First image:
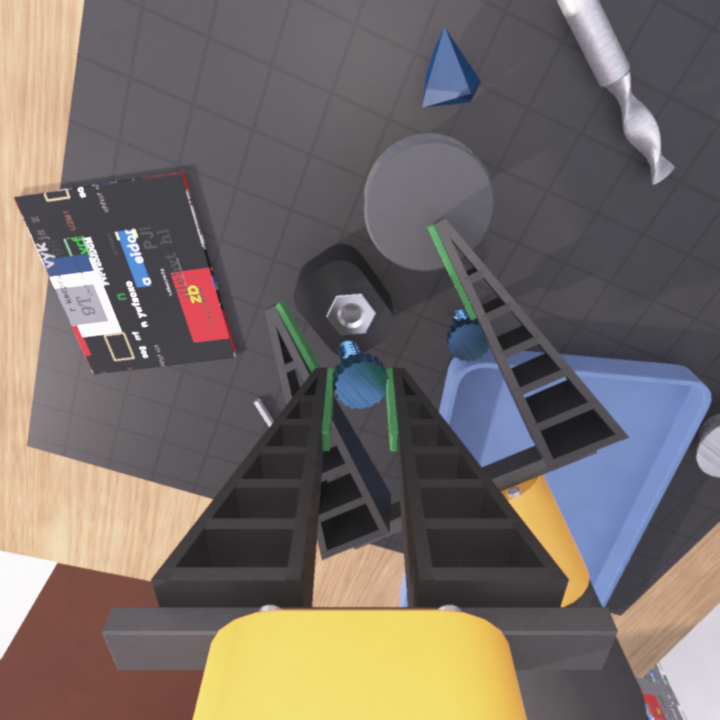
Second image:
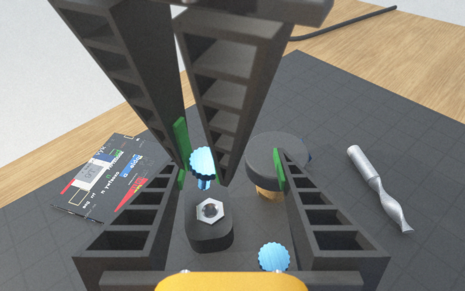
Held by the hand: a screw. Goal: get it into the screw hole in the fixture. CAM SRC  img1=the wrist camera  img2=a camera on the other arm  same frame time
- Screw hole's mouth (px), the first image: (351, 315)
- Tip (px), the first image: (347, 349)
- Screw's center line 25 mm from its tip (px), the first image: (361, 382)
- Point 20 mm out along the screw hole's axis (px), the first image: (350, 336)
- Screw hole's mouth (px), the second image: (210, 210)
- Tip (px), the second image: (203, 185)
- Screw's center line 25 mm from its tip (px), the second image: (206, 162)
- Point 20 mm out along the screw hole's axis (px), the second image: (206, 194)
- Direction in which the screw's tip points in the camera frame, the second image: [-0.14, 0.62, 0.77]
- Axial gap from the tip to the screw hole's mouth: 30 mm
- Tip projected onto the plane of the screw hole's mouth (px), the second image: (209, 210)
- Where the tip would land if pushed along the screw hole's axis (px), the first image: (349, 315)
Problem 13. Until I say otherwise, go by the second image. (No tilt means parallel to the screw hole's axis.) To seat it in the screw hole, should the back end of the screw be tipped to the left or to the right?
left
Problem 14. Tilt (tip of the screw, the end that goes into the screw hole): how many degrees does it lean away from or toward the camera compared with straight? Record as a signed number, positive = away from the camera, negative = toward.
7°
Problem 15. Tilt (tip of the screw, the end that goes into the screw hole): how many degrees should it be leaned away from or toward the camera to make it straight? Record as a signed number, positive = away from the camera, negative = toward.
-7°
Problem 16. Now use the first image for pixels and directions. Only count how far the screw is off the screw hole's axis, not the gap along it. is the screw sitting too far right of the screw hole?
no
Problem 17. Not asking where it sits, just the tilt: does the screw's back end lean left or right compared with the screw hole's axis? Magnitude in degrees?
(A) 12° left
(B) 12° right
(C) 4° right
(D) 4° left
B
